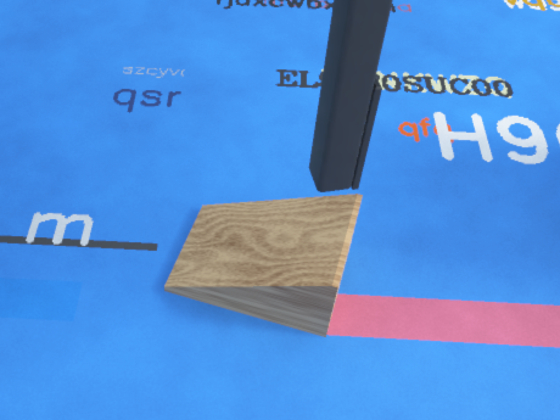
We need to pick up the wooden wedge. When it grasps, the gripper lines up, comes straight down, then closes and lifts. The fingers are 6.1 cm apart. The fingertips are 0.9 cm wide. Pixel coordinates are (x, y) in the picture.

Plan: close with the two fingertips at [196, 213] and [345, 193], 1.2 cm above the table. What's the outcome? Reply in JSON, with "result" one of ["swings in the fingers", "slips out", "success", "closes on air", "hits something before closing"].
{"result": "slips out"}
